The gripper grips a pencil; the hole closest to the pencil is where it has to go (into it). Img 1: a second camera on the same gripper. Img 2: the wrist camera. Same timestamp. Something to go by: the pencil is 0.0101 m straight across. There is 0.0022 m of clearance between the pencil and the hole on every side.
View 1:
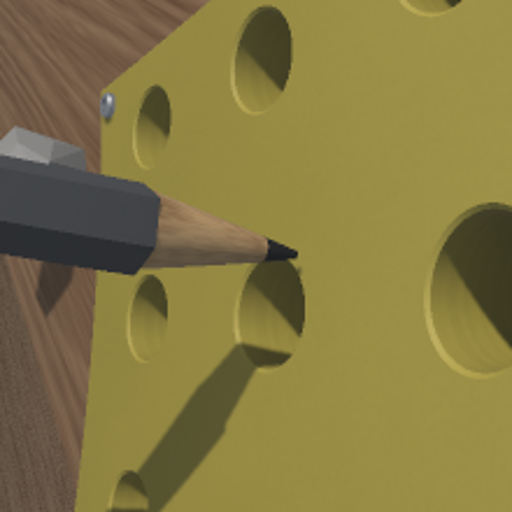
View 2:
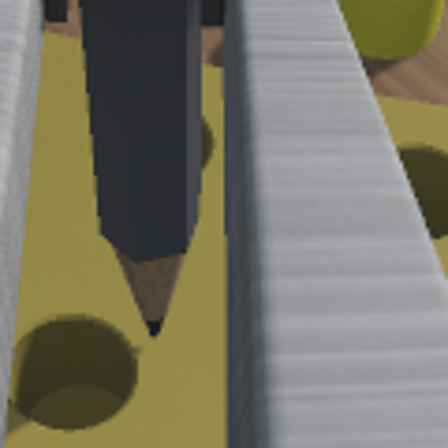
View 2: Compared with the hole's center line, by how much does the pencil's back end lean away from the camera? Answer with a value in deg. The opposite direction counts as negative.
5
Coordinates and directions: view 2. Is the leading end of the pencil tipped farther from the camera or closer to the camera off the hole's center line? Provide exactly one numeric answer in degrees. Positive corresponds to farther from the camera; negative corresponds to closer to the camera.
-5
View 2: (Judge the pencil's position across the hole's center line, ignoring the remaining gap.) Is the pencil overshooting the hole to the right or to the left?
right
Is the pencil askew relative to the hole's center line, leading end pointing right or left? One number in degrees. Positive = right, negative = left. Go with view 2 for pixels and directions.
0
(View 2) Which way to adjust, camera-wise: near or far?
Near.
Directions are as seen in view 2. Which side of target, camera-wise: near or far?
Far.
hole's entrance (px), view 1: x=267, y=313
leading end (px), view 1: x=295, y=254
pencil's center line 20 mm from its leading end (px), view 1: x=150, y=230
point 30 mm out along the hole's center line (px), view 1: x=52, y=304
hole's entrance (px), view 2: x=69, y=371
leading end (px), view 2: x=154, y=334
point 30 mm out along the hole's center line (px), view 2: x=46, y=237
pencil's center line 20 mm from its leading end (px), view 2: x=150, y=231
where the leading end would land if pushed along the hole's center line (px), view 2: x=154, y=341
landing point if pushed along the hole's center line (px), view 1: x=307, y=255
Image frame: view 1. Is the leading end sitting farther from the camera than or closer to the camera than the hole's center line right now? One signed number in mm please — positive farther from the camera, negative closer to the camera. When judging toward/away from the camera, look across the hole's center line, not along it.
-7.3
